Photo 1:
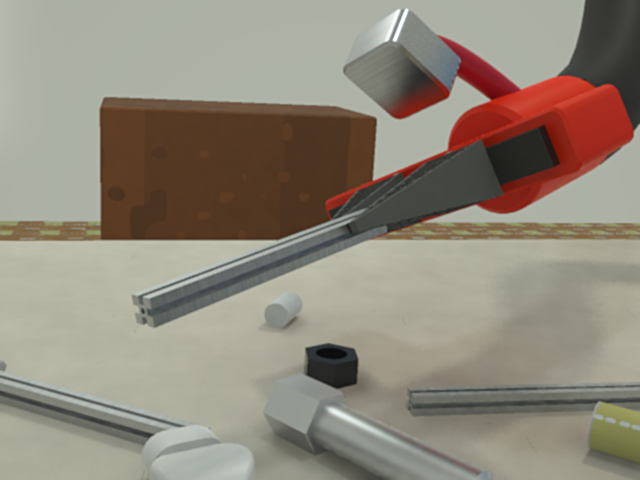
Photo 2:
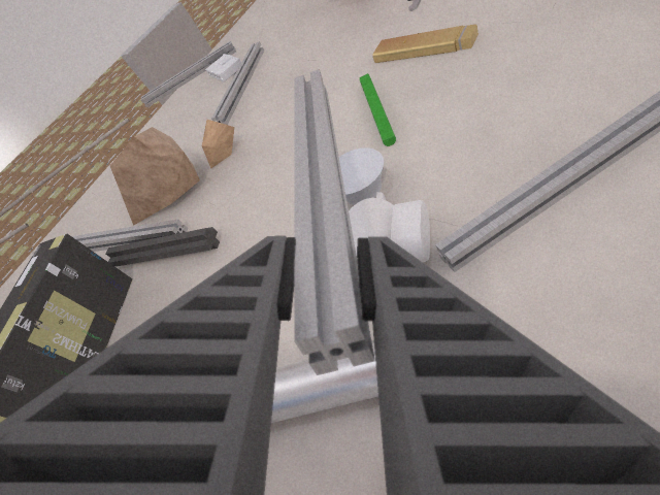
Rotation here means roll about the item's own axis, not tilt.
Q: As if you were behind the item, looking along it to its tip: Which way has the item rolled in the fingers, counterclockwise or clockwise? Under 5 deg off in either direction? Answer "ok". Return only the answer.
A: Counterclockwise
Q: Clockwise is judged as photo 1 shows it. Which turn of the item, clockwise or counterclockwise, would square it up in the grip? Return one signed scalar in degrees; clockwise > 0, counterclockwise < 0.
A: -19
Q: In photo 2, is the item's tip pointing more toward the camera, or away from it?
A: Away
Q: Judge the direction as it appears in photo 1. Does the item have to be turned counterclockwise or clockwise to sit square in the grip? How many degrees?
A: Counterclockwise, 19 deg
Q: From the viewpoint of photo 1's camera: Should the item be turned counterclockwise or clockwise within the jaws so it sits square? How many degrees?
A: Counterclockwise, 19 deg
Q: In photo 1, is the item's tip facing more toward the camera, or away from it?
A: Toward
